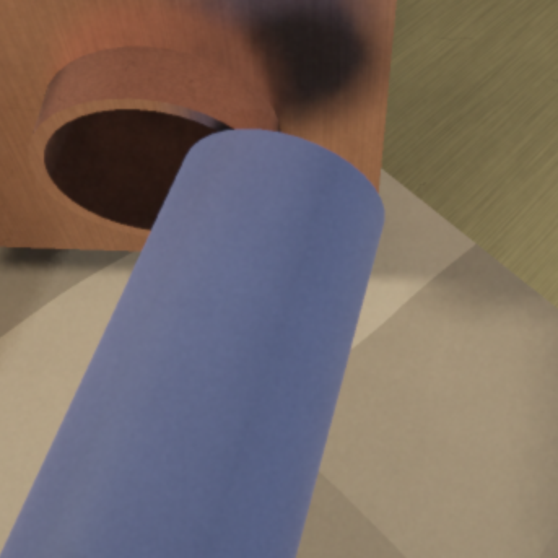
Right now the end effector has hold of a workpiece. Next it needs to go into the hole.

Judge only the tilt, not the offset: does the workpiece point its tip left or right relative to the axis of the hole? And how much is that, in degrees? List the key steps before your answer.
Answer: Tip at [284, 198]
50 mm back along its center line: [168, 519]
If it were straight, that would be at [252, 530]
The difference has a component of 84.3 px left
At about 8.22 px/mm, that's 84.3 / 8.22 = 10.3 mm
Its back end leans asin(10.3 / 50) = 12° that way, so its tip points right
Final answer: right, 12°
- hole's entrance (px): [155, 176]
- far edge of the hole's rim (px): [152, 230]
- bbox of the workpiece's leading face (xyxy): [183, 129, 384, 256]
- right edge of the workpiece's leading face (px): [381, 229]
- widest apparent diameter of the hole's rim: 220 px
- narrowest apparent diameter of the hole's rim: 118 px
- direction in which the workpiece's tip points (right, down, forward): [0.19, -0.77, 0.61]
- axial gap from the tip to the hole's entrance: 3.5 mm
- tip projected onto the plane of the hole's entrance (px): [285, 180]
